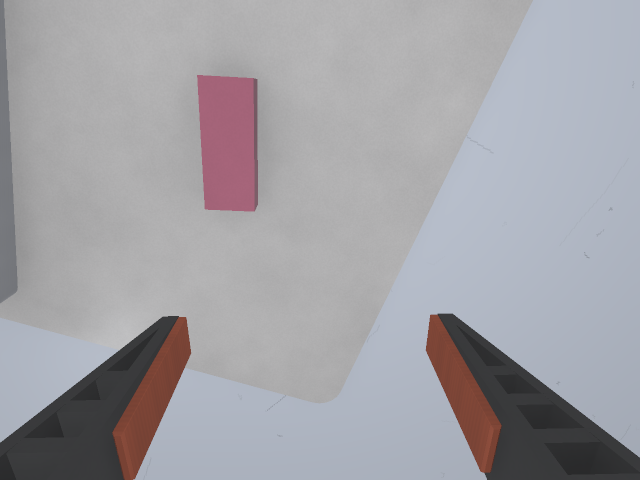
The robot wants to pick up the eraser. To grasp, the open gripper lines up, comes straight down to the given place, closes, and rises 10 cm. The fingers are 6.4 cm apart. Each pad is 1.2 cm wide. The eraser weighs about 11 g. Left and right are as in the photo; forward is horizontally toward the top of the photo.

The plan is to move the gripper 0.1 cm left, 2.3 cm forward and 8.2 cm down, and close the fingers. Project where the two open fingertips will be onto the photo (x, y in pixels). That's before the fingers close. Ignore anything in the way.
(233, 183) and (376, 183)

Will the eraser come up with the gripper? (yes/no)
no

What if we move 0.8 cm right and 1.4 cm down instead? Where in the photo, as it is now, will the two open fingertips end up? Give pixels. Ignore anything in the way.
(228, 307) and (439, 305)

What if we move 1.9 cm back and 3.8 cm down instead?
(224, 317) and (393, 316)

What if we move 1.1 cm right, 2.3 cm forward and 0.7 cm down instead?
(228, 243) and (468, 242)

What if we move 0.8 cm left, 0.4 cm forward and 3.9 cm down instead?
(197, 261) and (376, 260)
